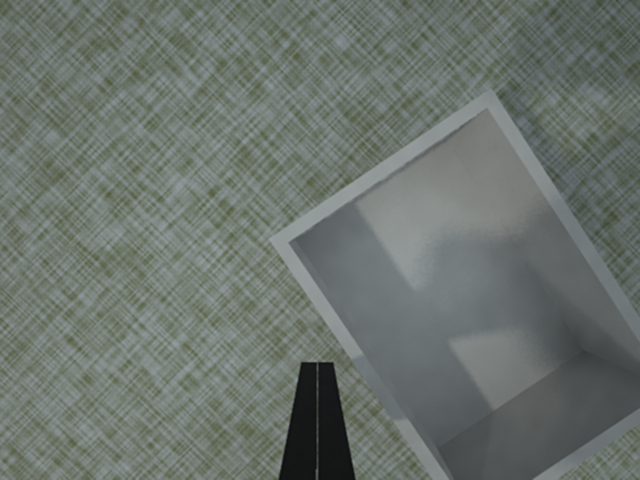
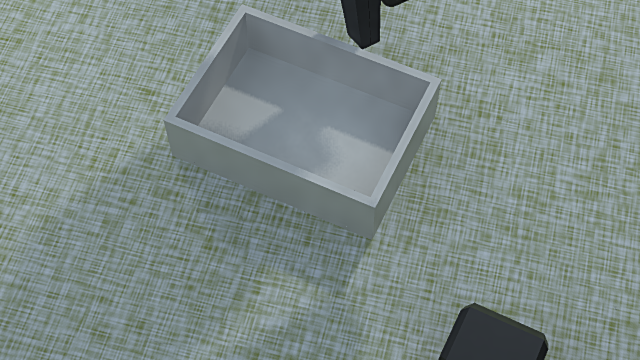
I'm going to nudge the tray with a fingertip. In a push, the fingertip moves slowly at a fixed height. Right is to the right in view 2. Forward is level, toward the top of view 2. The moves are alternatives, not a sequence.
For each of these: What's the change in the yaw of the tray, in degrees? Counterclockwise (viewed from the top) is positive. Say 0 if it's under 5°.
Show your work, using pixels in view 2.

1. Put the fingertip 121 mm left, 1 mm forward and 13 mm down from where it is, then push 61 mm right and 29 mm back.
Center of mass: [304, 123]
Path: [126, 55] to [242, 102]
Looking along the push, its line passes 1 mm left of the center of mass.
That leaves almost no lever to turn it.
Answer: 0

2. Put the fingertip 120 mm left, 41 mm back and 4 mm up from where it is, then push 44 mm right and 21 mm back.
Center of mass: [304, 123]
Path: [113, 102] to [203, 139]
Looking along the push, its line passes 36 mm right of the center of mass.
Pushing on the right turns it counterclockwise.
Answer: 13

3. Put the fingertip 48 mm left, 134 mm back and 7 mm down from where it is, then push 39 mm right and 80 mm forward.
Center of mass: [304, 123]
Path: [259, 291] to [345, 137]
Looking along the push, its line passes 21 mm right of the center of mass.
Pushing on the right turns it counterclockwise.
Answer: 29

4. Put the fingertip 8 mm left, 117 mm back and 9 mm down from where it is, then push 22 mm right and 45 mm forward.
Center of mass: [304, 123]
Path: [350, 259] to [395, 172]
Looking along the push, its line passes 50 mm right of the center of mass.
Pushing on the right turns it counterclockwise.
Answer: 30

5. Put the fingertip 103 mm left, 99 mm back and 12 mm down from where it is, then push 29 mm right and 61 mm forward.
Center of mass: [304, 123]
Path: [144, 226] to [215, 116]
Looking along the push, its line passes 43 mm left of the center of mass.
Pushing on the left turns it clockwise.
Answer: -25

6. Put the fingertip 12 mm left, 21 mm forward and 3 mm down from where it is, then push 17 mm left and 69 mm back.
Center of mass: [304, 123]
Path: [339, 12] to [305, 123]
Looking along the push, its line passes 1 mm left of the center of mass.
That leaves almost no lever to turn it.
Answer: 0

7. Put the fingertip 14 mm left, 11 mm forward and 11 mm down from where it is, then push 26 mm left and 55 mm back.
Center of mass: [304, 123]
Path: [334, 35] to [281, 124]
Looking along the push, its line passes 11 mm right of the center of mass.
Pushing on the right turns it counterclockwise.
Answer: 19
